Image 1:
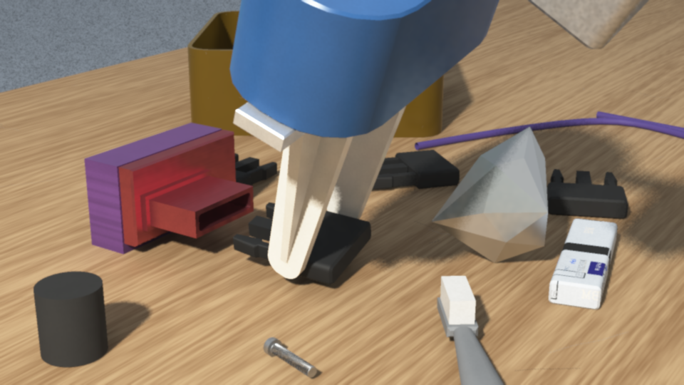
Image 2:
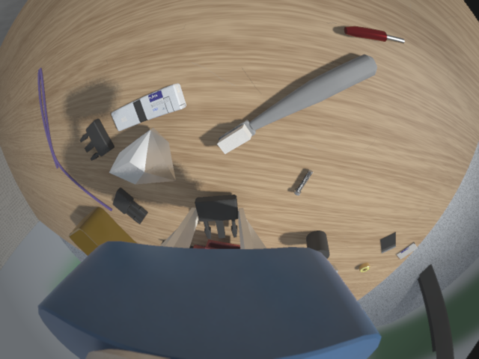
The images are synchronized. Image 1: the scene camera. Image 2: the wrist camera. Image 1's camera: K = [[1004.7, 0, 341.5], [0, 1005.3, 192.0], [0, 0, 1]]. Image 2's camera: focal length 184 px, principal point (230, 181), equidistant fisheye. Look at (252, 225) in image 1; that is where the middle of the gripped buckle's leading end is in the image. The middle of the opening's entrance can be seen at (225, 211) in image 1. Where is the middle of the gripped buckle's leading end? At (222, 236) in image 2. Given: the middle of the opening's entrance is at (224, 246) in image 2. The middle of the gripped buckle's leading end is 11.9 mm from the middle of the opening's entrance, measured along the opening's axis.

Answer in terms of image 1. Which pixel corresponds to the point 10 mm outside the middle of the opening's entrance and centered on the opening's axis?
(244, 216)
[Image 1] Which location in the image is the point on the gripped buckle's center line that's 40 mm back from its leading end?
(336, 248)
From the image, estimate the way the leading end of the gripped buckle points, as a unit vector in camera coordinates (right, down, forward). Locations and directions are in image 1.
[-0.89, -0.22, 0.40]
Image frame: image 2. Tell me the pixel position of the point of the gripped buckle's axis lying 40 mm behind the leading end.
(216, 204)
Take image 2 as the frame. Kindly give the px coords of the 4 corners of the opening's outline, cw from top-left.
(209, 241), (240, 246), (239, 252), (207, 246)
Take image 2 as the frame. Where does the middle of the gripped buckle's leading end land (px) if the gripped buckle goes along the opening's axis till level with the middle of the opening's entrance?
(222, 242)
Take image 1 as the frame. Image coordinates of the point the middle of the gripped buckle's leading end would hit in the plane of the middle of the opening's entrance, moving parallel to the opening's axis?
(230, 219)
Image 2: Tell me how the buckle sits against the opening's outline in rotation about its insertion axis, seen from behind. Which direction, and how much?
Counterclockwise, 12.0 degrees
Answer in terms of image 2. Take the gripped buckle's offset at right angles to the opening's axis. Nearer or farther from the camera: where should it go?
nearer
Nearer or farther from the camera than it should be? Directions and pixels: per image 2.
farther
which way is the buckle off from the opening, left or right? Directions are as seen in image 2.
left
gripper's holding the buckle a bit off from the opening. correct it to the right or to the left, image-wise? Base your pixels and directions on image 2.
to the right
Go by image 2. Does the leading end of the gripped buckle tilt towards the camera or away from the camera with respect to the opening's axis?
Towards
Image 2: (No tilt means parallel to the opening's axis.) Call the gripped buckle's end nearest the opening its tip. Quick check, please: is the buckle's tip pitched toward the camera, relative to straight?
Yes
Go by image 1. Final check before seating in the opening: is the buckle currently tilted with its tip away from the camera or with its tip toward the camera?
It is tilted with its tip 7.8° toward the camera.
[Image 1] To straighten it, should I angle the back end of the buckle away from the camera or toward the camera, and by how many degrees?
Toward the camera, 7.8 degrees
